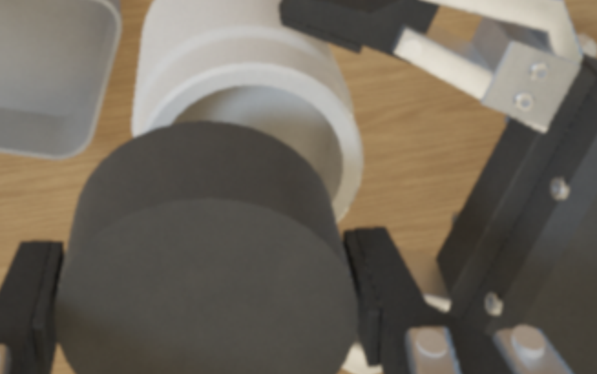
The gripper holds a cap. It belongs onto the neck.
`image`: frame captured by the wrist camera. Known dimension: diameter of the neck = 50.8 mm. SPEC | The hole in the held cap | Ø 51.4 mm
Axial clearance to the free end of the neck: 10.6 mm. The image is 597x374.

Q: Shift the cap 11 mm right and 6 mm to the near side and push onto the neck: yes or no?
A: No. Swing the cap's rear end 3° to the near side, pivoting on its leading end. Then make that move, and push it straight on.
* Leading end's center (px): [204, 231]
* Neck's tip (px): [249, 169]
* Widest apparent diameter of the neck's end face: 220 px
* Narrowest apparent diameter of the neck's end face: 190 px
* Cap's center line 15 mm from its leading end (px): [205, 291]
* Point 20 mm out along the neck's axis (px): [258, 233]
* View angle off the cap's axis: 43°
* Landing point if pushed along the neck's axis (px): [202, 197]
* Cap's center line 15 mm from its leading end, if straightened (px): [206, 287]
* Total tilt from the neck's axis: 3°
